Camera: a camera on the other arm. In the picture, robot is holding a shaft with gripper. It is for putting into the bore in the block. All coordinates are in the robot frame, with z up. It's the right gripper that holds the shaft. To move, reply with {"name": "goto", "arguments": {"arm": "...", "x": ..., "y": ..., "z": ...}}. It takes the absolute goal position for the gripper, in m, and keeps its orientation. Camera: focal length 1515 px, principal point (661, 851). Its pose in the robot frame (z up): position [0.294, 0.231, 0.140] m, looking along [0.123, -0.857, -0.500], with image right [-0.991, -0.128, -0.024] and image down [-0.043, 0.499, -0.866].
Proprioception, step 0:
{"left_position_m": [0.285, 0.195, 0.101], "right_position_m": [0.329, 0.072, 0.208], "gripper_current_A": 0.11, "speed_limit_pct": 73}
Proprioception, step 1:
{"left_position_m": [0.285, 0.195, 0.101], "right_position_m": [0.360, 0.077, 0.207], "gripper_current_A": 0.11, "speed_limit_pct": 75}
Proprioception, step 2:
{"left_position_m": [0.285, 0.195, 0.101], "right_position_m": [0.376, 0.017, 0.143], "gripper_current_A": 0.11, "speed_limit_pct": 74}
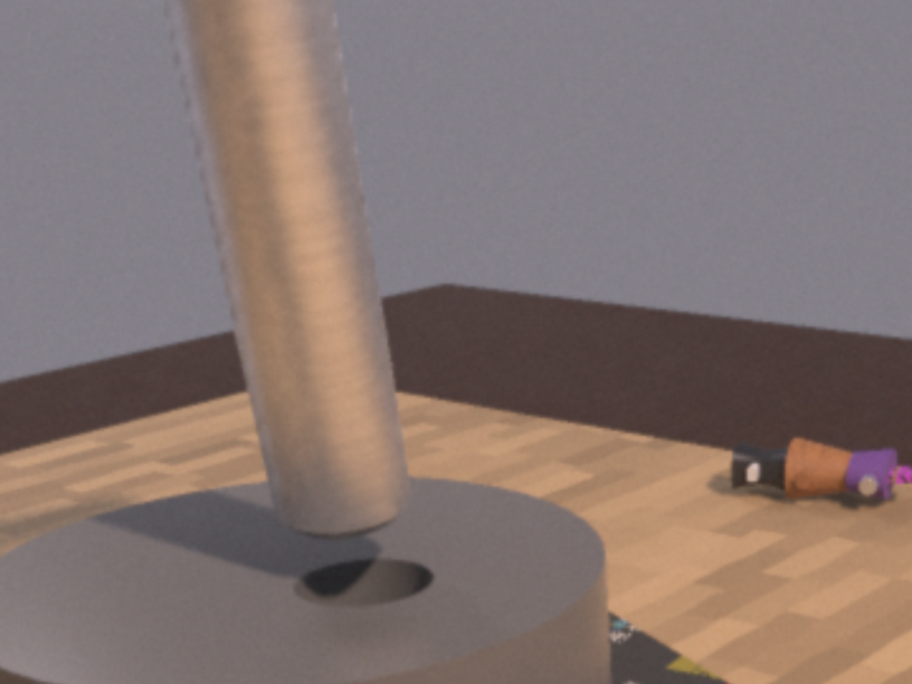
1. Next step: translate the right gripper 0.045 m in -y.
{"name": "goto", "arguments": {"arm": "right", "x": 0.376, "y": -0.028, "z": 0.143}}
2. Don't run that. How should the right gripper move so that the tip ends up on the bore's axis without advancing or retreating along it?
{"name": "goto", "arguments": {"arm": "right", "x": 0.372, "y": 0.023, "z": 0.143}}
